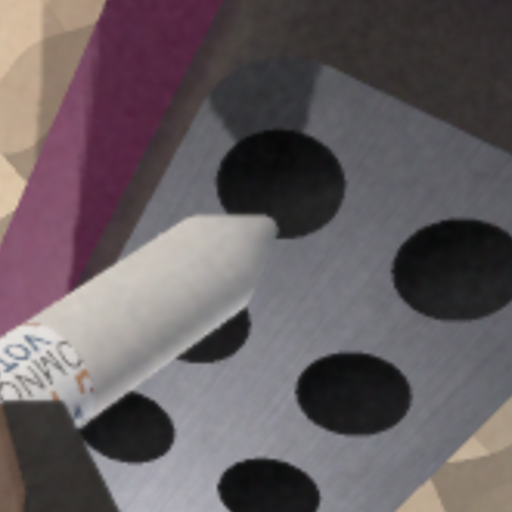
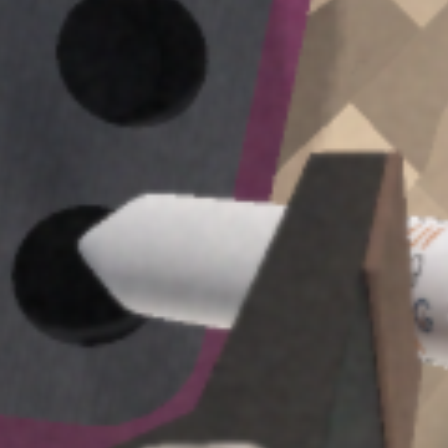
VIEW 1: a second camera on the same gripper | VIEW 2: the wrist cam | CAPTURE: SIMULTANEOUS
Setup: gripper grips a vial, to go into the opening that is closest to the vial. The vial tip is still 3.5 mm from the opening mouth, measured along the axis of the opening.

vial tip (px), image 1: [266, 227]
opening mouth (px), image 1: [279, 186]
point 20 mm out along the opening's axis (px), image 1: [250, 293]
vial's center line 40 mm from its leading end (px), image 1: [33, 388]
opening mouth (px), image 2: [89, 276]
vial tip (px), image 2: [92, 246]
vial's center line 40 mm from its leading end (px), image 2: [363, 282]
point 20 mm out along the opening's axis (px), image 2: [112, 302]
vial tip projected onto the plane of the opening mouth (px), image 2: [88, 242]
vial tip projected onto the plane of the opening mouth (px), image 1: [271, 210]
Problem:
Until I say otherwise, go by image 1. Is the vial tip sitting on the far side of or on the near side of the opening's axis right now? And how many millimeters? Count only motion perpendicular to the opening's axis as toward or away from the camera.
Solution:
far side, 3.5 mm
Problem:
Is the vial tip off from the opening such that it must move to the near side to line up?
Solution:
yes
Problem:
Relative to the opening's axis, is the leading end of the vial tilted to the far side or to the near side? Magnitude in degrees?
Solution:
far side, 1.6 deg
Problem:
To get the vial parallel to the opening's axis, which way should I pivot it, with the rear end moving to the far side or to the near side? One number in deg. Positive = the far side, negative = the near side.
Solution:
1.6
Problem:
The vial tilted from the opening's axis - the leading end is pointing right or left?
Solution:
right
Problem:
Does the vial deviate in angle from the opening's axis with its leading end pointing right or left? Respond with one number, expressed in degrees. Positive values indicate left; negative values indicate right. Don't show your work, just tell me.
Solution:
-27.1
